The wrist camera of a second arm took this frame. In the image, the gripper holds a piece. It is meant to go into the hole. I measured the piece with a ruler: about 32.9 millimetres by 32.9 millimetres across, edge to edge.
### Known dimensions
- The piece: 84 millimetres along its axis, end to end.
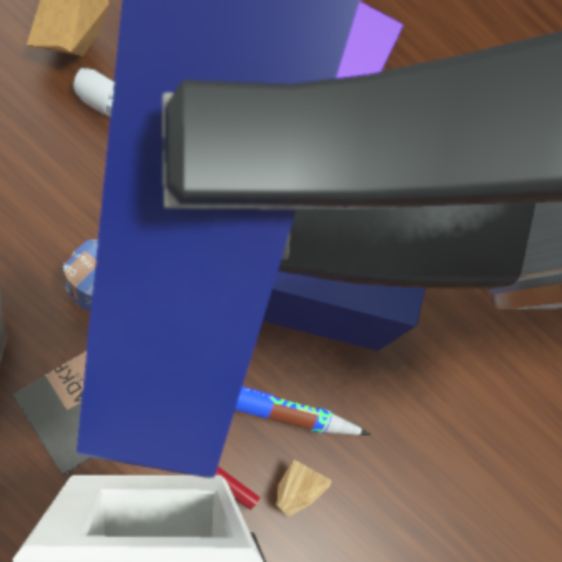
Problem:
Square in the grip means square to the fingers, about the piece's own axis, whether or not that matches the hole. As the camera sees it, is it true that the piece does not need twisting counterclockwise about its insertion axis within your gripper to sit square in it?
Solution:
No
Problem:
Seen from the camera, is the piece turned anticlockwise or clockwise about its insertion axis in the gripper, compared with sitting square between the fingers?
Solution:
Clockwise
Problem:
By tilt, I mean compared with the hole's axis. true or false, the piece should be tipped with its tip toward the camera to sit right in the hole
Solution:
true
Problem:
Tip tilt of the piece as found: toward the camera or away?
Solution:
As found, the tip is tilted 14° away from the camera.
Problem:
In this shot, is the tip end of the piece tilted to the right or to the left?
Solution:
It's tilted to the left.
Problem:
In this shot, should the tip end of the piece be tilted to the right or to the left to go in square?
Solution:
It should be tilted to the right.
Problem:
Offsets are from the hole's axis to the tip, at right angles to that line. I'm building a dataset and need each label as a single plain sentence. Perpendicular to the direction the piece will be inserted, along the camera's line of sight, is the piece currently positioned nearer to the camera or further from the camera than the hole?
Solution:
It is positioned further from the camera.
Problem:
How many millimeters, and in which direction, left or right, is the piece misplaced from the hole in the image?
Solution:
2.4 mm, left
